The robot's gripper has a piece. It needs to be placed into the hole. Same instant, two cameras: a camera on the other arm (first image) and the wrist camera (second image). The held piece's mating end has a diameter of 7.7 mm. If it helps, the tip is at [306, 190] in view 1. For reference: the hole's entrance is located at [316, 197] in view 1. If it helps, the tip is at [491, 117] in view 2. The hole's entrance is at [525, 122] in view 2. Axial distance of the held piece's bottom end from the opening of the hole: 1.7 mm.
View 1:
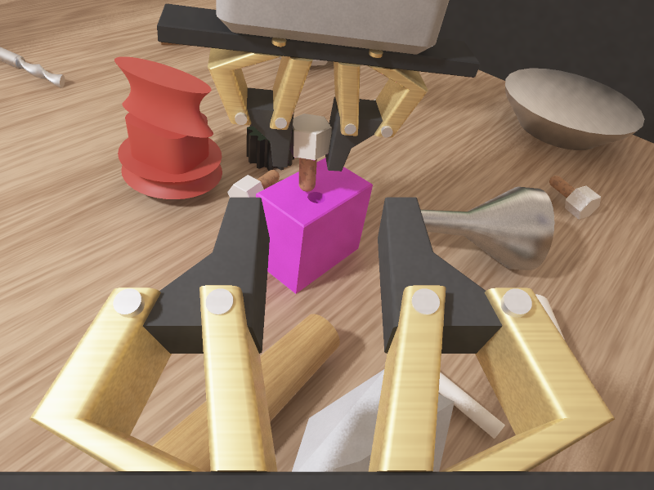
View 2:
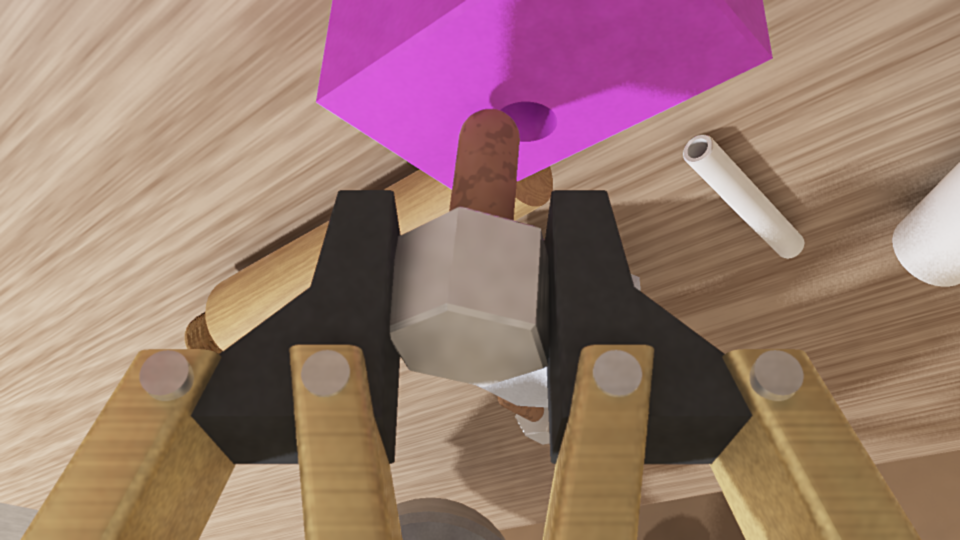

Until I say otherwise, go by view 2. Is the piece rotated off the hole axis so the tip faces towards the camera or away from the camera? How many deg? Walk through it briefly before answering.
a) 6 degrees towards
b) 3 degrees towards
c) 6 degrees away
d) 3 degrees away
Tip at [491, 117]
30 mm back along its center line: [470, 322]
If it were straight, that would be at [483, 329]
The difference has a component of 6.8 px towards the camera
At about 3.94 px/mm, that's 6.8 / 3.94 = 1.7 mm
Its back end leans asin(1.7 / 30) = 3° that way, so its tip points away from the camera
=> d
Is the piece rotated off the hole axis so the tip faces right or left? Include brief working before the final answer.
Tip at [491, 117]
30 mm back along its center line: [470, 322]
If it were straight, that would be at [483, 329]
The difference has a component of 13.4 px left
At about 9.09 px/mm, that's 13.4 / 9.09 = 1.5 mm
Its back end leans asin(1.5 / 30) = 3° that way, so its tip points right
=> right
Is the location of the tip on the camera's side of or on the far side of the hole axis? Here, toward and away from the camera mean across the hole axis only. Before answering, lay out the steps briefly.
View 2: tip at [491, 117], hole at [525, 122]
View 1: tip at [306, 190], hole at [316, 197]
Let g be the gap along the axis, d the offset away from view 2's camera, and s the offset to the right in view 2
s ≈ -4.4 mm
In view 2 it looks -0.6 mm out along the axis: 0.78 g + 0.63 d + 0.02 s = -0.6
In view 1 it looks 2.7 mm out along the axis: 0.79 g - 0.6 d + 0.11 s = 2.7
Solving: g = 1.8 mm, d = -3.0 mm
=> camera's side
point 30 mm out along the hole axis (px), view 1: [324, 140]
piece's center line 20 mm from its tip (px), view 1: [308, 151]
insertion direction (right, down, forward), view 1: [-0.12, 0.72, 0.68]
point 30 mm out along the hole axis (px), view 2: [523, 328]
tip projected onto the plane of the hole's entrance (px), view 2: [492, 106]
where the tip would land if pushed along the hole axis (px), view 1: [306, 193]
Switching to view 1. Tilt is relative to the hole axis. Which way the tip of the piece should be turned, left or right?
It should be turned to the left.
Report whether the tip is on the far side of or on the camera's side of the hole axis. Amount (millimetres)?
2.2 mm to the far side
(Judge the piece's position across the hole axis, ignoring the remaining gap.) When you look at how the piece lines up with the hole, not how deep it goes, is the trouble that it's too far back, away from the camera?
Yes
